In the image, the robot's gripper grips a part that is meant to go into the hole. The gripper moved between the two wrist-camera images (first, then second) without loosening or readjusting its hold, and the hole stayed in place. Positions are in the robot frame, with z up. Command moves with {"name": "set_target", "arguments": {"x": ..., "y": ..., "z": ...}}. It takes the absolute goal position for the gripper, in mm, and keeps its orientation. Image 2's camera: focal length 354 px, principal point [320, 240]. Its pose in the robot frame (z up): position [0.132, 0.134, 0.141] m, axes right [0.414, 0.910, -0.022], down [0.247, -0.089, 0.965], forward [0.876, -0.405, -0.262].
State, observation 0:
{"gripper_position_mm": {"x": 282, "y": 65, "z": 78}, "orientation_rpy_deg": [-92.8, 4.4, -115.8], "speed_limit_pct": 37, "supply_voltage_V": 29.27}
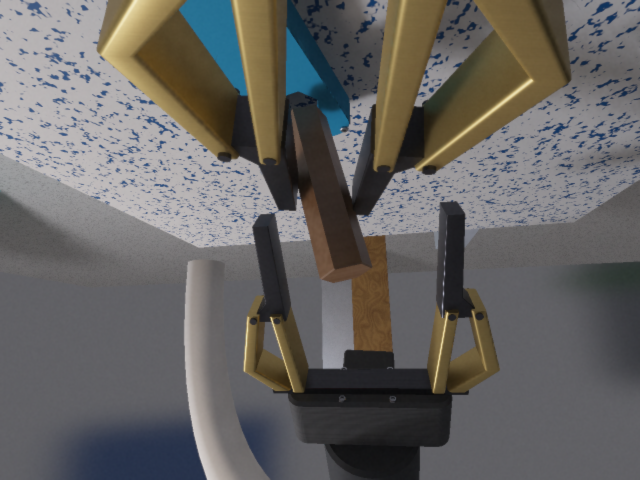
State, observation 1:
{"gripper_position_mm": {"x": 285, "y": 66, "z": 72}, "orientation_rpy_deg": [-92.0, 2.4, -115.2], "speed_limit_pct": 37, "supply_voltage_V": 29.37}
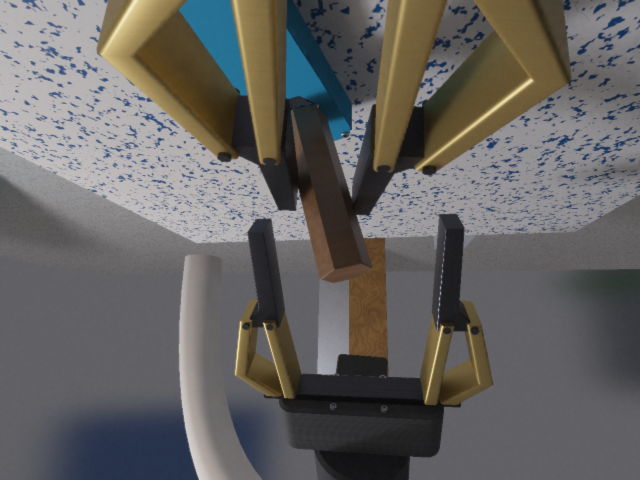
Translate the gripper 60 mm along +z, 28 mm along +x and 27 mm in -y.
{"name": "set_target", "arguments": {"x": 313, "y": 39, "z": 132}}
